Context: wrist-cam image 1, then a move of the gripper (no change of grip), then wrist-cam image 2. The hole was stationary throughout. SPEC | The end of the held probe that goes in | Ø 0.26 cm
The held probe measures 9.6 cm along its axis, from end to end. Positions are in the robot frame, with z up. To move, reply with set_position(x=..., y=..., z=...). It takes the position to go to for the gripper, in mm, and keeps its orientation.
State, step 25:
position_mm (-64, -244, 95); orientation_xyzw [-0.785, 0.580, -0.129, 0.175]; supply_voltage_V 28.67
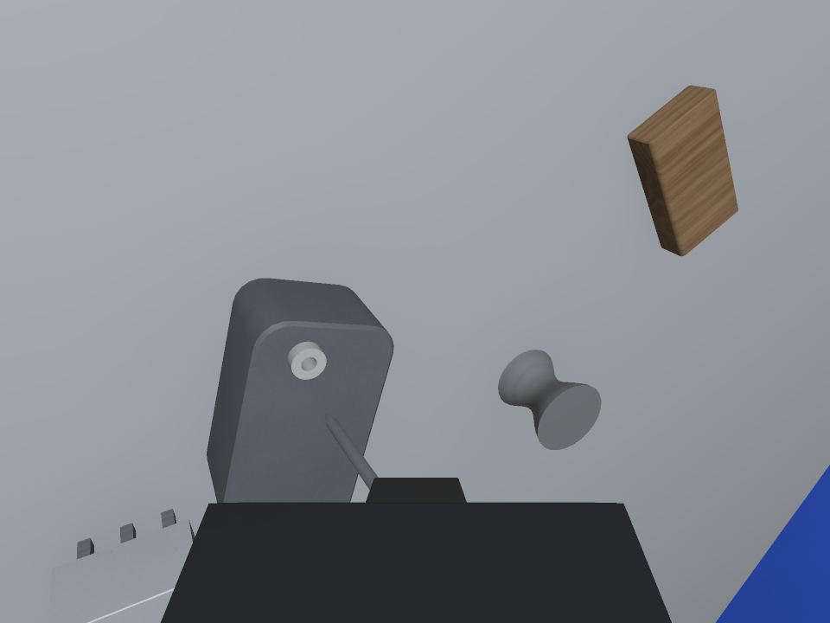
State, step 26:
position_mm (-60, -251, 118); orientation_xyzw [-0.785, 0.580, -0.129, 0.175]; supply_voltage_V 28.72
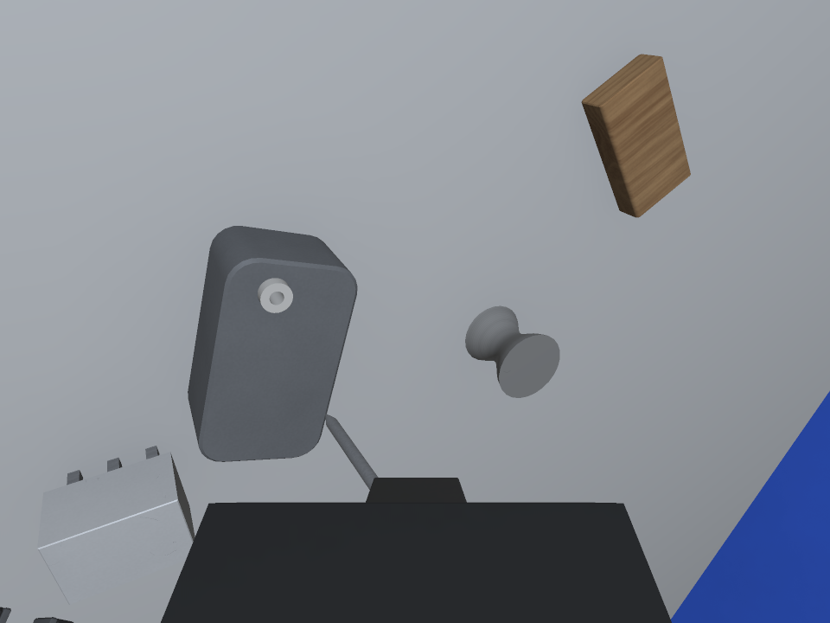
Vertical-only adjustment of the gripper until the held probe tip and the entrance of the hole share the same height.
set_position(x=-60, y=-251, z=73)

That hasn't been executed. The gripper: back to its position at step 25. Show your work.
Now at (-60, -251, 118)
Move by (-4, 7, -23)
x: -60 - 4 = -64
y: -251 + 7 = -244
z: 118 - 23 = 95
Answer: set_position(x=-64, y=-244, z=95)

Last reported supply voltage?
28.72 V

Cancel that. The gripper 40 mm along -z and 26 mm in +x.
set_position(x=-34, y=-251, z=78)
